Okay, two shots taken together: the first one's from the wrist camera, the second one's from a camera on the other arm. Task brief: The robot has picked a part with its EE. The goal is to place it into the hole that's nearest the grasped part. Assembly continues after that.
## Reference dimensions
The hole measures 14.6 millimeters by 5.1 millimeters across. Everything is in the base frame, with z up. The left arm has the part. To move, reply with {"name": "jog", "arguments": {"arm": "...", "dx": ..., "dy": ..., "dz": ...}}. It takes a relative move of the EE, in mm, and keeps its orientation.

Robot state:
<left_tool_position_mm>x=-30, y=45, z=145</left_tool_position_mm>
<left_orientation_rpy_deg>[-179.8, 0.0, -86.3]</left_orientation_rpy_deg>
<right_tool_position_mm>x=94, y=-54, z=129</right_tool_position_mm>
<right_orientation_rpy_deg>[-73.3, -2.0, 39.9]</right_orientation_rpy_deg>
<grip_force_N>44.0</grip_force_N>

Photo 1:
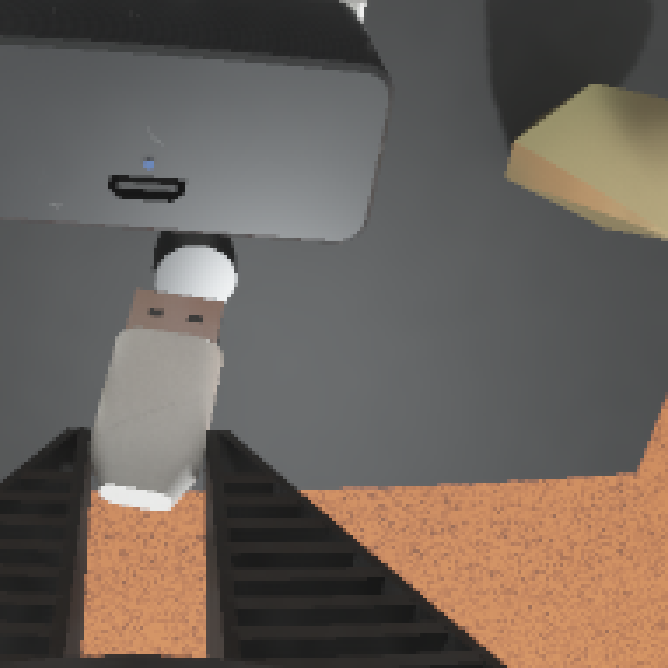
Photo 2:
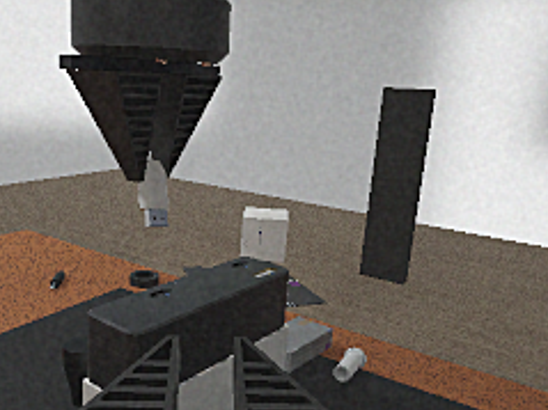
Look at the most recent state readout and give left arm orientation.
[-179.8, 0.0, -86.3]
